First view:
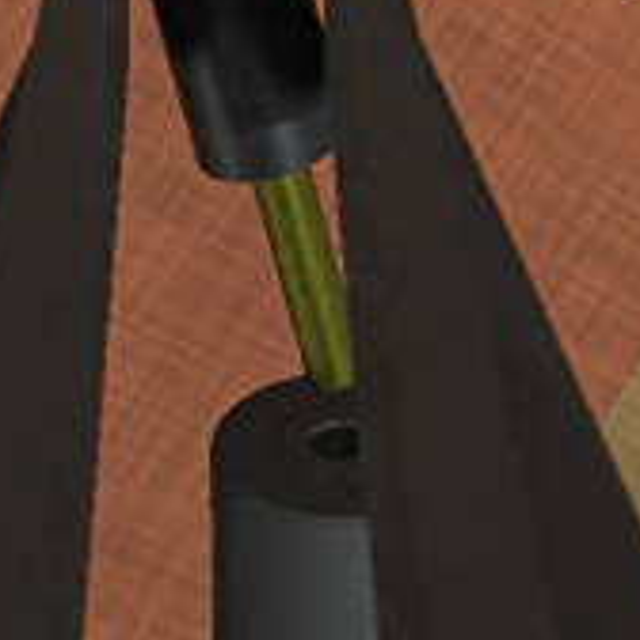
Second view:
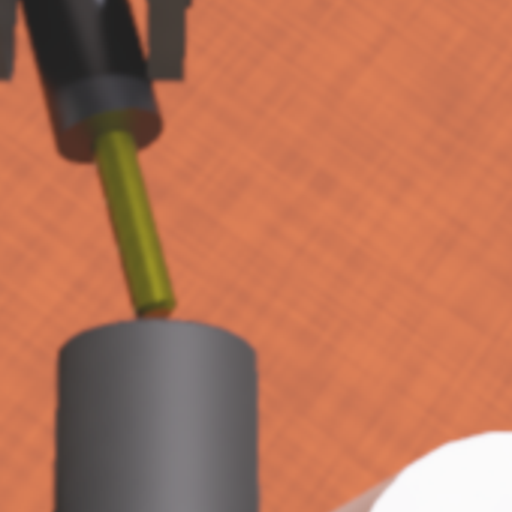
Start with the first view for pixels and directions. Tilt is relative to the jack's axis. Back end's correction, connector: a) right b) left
a

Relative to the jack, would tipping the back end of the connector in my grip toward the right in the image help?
Yes

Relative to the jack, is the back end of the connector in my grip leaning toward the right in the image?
No

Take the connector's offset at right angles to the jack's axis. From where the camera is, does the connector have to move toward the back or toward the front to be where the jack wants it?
front

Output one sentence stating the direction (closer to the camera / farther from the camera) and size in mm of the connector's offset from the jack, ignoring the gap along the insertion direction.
The connector is 1 mm farther from the camera.
